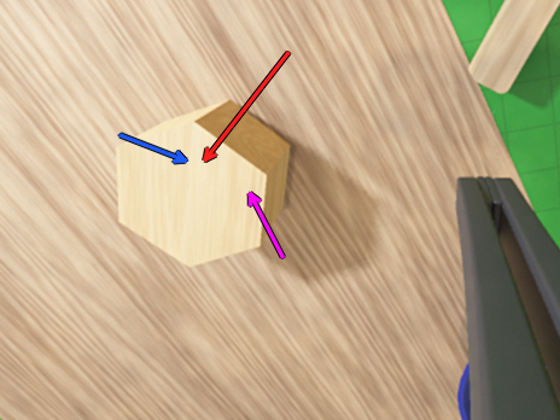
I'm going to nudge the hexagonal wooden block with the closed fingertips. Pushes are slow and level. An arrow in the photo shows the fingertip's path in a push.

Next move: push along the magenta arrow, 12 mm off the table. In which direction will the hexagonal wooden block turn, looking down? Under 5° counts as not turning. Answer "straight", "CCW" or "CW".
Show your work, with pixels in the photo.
The push goes from (282, 256) to (250, 194).
In the photo, it goes mostly up.
The center of mass is at (210, 181). Projected to the push's height, it's at (217, 174).
The push's line passes right of the center of mass.
Pushing up, right of the center of mass, turns it counterclockwise.
Answer: CCW
